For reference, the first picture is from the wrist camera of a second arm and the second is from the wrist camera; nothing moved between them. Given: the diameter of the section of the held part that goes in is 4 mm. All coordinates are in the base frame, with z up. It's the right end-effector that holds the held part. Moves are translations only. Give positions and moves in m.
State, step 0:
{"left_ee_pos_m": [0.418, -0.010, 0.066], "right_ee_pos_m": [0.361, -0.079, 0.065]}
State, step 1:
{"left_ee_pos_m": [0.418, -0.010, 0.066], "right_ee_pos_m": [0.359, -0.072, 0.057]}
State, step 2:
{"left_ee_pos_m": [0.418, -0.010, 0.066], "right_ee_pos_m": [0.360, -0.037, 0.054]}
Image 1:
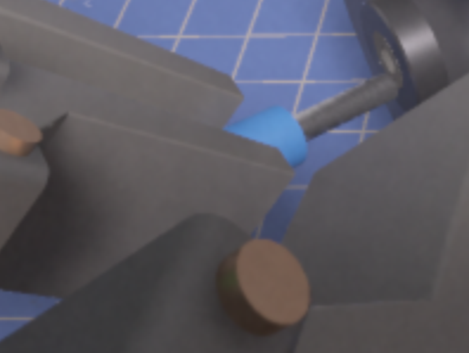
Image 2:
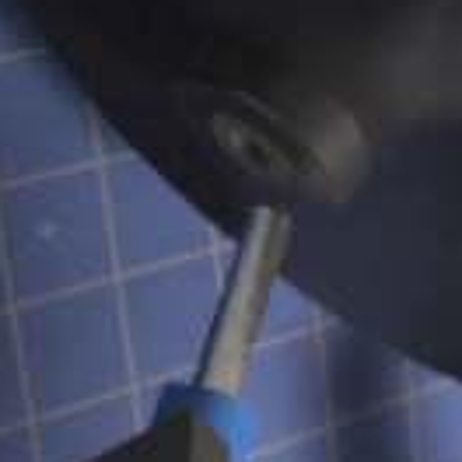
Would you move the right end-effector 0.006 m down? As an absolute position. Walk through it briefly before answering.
Now at [0.360, -0.037, 0.054]
Move by [0.000, 0.000, -0.006]
x: 0.360 + 0.000 = 0.360
y: -0.037 + 0.000 = -0.037
z: 0.054 - 0.006 = 0.048
Final answer: [0.360, -0.037, 0.048]
